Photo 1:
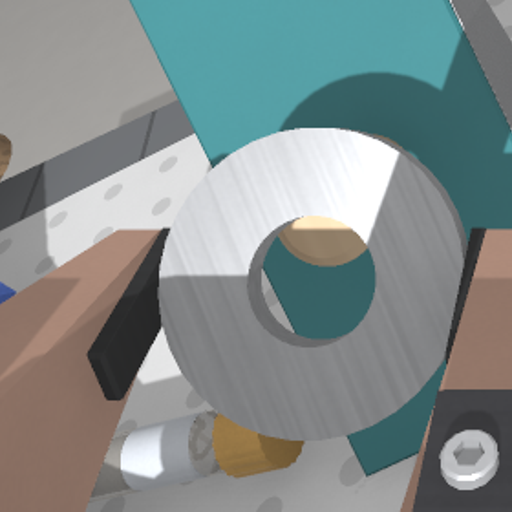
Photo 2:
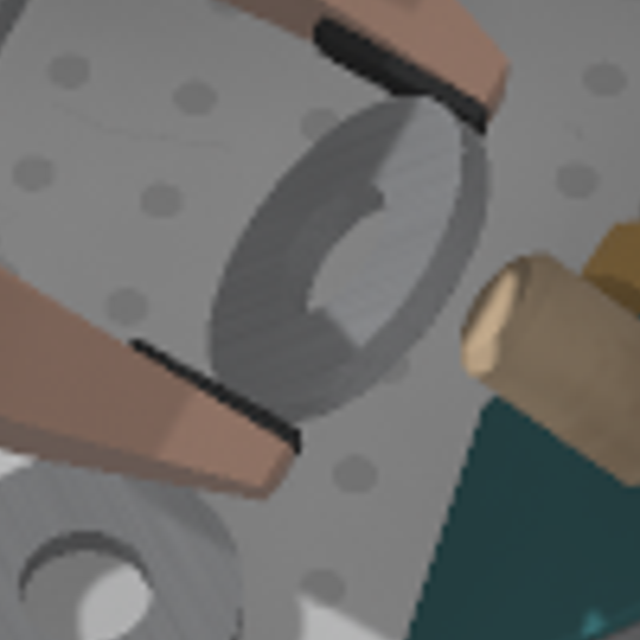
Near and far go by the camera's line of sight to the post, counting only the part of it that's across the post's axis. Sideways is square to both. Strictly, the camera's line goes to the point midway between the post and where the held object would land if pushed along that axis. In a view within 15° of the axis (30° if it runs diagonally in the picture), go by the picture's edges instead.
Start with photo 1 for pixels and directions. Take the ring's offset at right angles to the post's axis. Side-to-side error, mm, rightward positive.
5.1 mm
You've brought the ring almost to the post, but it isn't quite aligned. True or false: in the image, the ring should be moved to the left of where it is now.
True
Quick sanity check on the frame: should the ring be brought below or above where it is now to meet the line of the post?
Above
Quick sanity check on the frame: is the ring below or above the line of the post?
Below
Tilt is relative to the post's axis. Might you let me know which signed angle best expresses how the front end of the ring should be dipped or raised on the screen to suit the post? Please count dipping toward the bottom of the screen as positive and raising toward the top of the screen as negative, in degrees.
-10°
